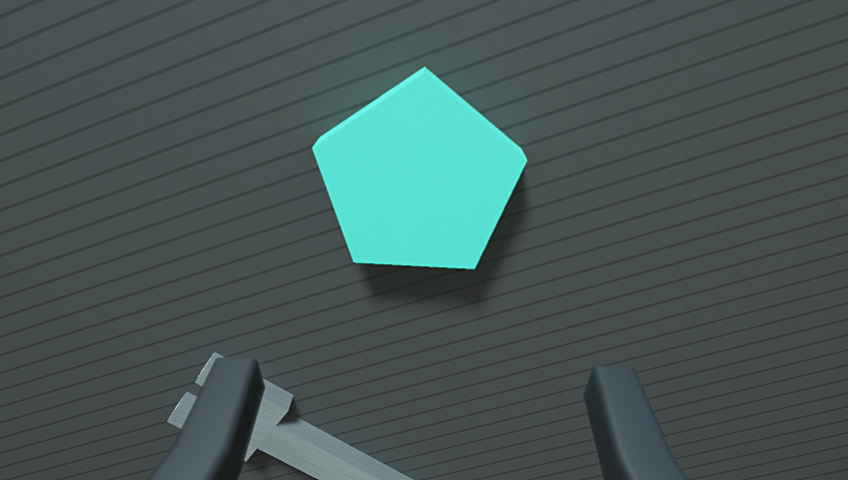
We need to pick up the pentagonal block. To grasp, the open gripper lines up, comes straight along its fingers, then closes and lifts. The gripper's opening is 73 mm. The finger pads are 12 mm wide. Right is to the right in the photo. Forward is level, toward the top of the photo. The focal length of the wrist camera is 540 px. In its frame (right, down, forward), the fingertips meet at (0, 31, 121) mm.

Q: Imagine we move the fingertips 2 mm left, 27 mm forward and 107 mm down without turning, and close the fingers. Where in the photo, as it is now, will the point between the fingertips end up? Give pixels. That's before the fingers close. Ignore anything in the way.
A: (423, 137)

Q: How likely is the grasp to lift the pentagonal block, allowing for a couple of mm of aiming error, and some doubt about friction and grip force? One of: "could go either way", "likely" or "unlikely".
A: unlikely
